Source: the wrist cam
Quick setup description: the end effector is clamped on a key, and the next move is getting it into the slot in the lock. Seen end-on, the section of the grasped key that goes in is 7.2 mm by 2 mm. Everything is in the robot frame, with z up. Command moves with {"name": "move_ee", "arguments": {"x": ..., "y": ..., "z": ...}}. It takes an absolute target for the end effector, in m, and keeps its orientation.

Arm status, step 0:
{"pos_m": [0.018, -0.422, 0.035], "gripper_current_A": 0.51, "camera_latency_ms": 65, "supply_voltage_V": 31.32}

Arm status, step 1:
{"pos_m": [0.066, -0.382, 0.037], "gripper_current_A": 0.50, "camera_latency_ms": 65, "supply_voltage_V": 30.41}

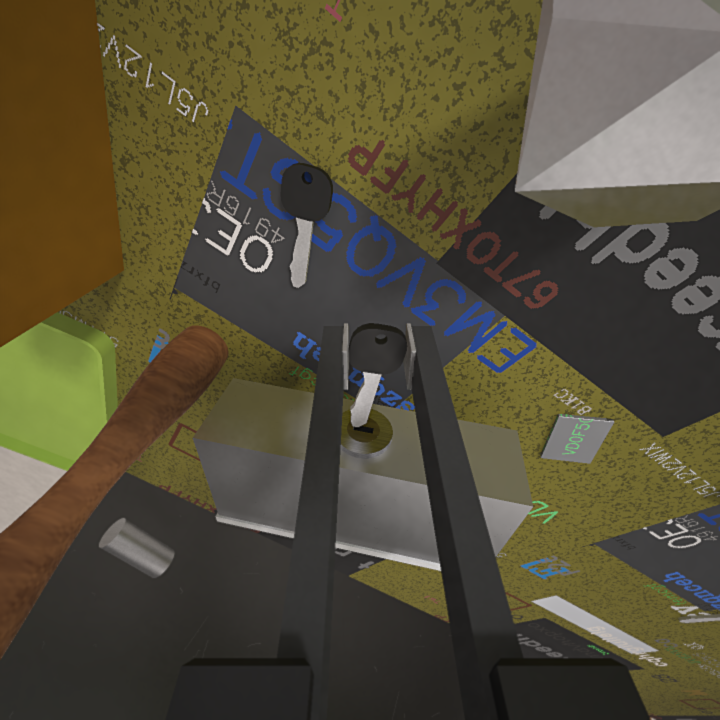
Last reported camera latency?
65 ms

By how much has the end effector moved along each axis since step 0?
[0.048, 0.040, 0.002]
